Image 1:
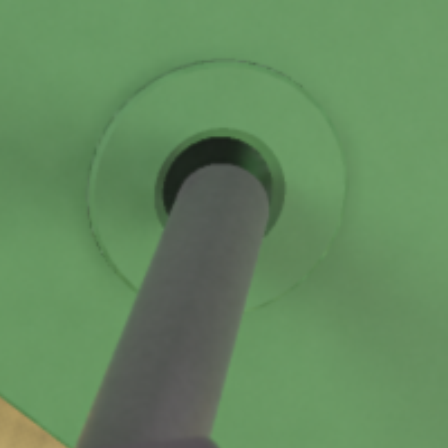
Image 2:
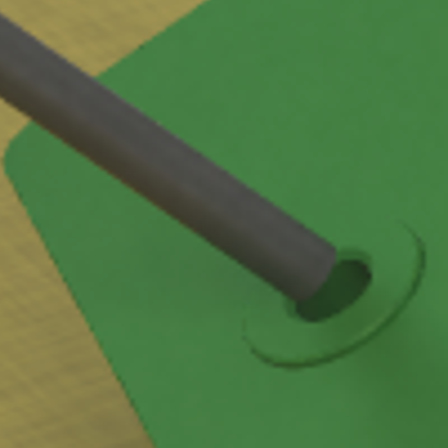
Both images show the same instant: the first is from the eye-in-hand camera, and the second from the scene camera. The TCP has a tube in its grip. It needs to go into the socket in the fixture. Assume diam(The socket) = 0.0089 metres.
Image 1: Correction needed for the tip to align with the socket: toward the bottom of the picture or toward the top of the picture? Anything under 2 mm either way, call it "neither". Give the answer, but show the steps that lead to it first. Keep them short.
Tip at (222, 207), socket at (219, 193)
Gap along the axis ≈ 2.4 mm
Pushed straight in, it lands at (216, 200)
Its miss has a component of 6.7 px toward the bottom of the picture
Scale that way ≈ 12.34 px/mm
Offset = 6.7 / 12.34 = 0.5 mm
Final answer: neither
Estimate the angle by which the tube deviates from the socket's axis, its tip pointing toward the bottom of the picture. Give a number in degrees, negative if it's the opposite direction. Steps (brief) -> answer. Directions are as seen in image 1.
Tip at (222, 207)
30 mm back along its center line: (162, 386)
If it were straight, that would be at (331, 326)
The difference has a component of 66.5 px toward the bottom of the picture
At about 15.62 px/mm, that's 66.5 / 15.62 = 4.3 mm
Its tail end leans asin(4.3 / 30) = 8° that way, so its tip points toward the top of the picture
Final answer: -8
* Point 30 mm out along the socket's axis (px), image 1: (325, 306)
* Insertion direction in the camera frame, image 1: [-0.07, -0.27, 0.96]
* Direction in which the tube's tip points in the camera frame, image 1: [0.26, -0.40, 0.88]
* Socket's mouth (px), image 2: (328, 285)
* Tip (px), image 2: (313, 273)
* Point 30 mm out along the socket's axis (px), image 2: (183, 81)
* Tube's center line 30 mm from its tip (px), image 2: (85, 115)
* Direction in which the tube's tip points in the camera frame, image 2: [0.80, 0.55, 0.21]
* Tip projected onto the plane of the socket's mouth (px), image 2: (324, 289)
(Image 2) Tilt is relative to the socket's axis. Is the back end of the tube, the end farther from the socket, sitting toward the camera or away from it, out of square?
Away from it
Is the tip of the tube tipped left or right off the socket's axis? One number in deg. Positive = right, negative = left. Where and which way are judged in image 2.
18
